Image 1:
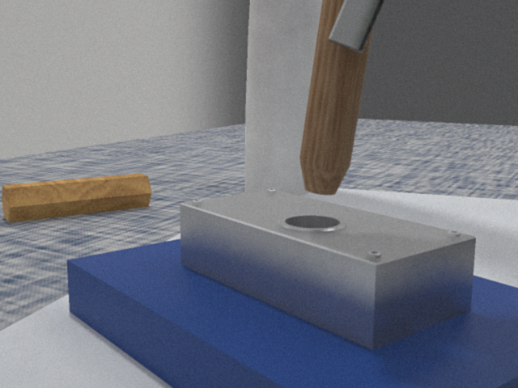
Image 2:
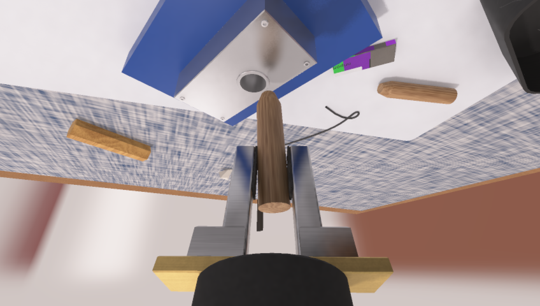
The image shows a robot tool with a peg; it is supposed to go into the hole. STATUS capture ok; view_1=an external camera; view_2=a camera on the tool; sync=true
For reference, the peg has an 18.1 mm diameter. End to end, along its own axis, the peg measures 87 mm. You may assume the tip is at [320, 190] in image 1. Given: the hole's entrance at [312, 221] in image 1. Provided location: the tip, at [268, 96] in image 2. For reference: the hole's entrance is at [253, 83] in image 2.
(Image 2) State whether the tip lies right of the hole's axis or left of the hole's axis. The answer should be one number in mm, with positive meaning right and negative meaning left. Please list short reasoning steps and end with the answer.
Tip at [268, 96], hole at [253, 83]
Gap along the axis ≈ 14.3 mm
Pushed straight in, it lands at [268, 81]
Its miss has a component of 15.3 px right
Scale that way ≈ 1.27 px/mm
Offset = 15.3 / 1.27 = 12.0 mm
=> 12.0

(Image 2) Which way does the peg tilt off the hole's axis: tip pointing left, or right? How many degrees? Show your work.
Tip at [268, 96]
50 mm back along its center line: [271, 151]
If it were straight, that would be at [267, 156]
The difference has a component of 3.1 px right
At about 1.53 px/mm, that's 3.1 / 1.53 = 2.0 mm
Its back end leans asin(2.0 / 50) = 2° that way, so its tip points left
=> Left, 2°

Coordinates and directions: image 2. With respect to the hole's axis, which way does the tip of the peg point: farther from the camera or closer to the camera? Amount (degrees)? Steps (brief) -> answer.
Tip at [268, 96]
50 mm back along its center line: [271, 151]
If it were straight, that would be at [267, 156]
The difference has a component of 4.1 px closer to the camera
At about 0.65 px/mm, that's 4.1 / 0.65 = 6.3 mm
Its back end leans asin(6.3 / 50) = 7° that way, so its tip points farther from the camera
=> Farther, 7°

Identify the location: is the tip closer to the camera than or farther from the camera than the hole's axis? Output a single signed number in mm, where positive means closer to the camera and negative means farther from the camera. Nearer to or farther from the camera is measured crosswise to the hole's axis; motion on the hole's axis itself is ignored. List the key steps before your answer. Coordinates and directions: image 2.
Image 2: tip at [268, 96], hole at [253, 83]
Image 1: tip at [320, 190], hole at [312, 221]
Let g be the gap along the axis, d the offset away from image 2's camera, and s the offset to the right in image 2
s ≈ 12.1 mm
In image 2 it looks 8.2 mm out along the axis: 0.74 g + 0.67 d - 0.03 s = 8.2
In image 1 it looks 2.5 mm across the axis (right is positive): -1.0 d - 0.06 s = 2.5
Solving: g = 14.5 mm, d = -3.2 mm
=> 3.2
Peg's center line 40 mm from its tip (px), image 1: [337, 78]
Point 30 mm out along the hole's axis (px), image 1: [314, 143]
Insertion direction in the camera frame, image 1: [-0.01, 0.98, 0.19]
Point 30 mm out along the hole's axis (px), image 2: [251, 115]
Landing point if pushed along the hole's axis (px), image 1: [319, 229]

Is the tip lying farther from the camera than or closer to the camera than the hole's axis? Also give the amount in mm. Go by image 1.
Closer, 12.2 mm

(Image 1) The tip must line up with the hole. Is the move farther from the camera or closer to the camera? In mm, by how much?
Farther, 12.2 mm
